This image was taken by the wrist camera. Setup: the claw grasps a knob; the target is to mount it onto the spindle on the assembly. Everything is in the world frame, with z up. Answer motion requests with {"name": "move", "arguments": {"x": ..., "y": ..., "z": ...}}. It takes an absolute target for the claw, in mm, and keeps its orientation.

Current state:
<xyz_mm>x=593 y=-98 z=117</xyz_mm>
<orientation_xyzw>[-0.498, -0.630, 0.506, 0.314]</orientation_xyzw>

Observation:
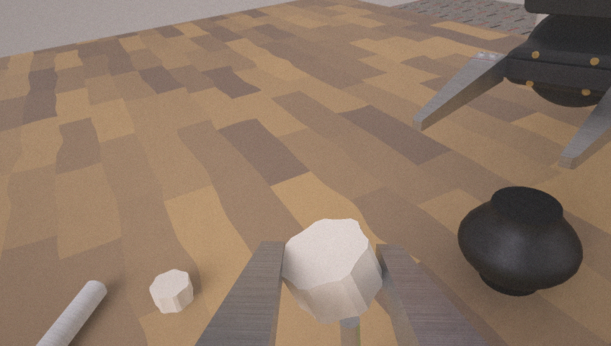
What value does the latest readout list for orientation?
[-0.498, -0.630, 0.506, 0.314]
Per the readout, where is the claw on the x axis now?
593
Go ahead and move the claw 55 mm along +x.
{"name": "move", "arguments": {"x": 648, "y": -98, "z": 117}}
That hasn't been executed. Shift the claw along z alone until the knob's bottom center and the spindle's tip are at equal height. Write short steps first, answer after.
Now at x=593 y=-98 z=117
Move by x=0 y=0 z=-14
x: 593 + 0 = 593
y: -98 + 0 = -98
z: 117 - 14 = 103
Final answer: {"name": "move", "arguments": {"x": 593, "y": -98, "z": 103}}
